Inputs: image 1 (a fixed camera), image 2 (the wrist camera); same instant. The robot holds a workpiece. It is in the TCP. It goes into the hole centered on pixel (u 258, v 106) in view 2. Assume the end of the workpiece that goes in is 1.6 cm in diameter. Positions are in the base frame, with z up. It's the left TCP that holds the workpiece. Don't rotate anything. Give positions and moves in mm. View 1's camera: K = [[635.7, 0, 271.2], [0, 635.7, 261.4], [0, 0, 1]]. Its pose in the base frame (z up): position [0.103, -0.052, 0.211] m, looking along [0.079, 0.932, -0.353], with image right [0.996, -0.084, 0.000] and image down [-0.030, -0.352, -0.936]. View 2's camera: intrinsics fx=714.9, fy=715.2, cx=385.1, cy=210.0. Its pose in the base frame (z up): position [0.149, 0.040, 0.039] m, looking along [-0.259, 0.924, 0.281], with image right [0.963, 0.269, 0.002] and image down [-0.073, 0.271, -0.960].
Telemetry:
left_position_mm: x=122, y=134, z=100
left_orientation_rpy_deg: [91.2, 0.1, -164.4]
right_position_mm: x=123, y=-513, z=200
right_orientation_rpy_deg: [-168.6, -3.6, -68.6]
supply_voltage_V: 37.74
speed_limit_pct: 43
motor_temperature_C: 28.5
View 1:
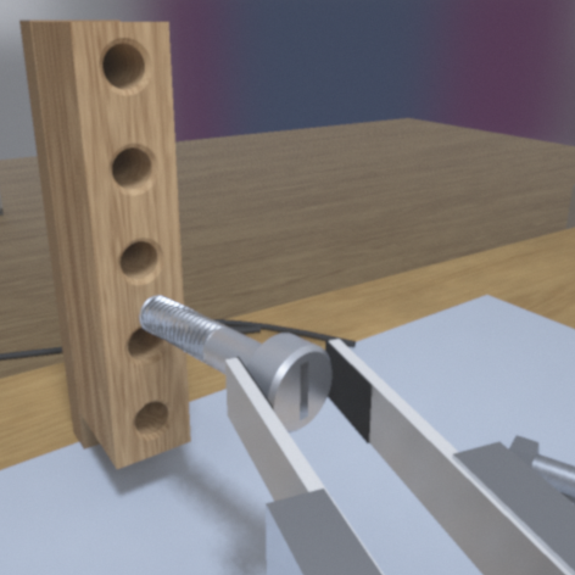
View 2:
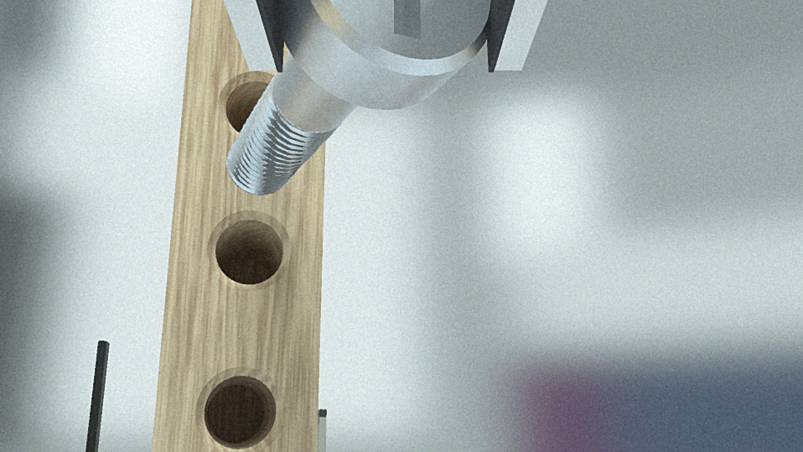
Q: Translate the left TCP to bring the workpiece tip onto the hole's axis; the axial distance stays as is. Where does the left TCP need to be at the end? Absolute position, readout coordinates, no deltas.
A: x=122, y=134, z=120
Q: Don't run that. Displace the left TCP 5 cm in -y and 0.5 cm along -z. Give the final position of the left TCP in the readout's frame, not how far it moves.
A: x=122, y=84, z=95
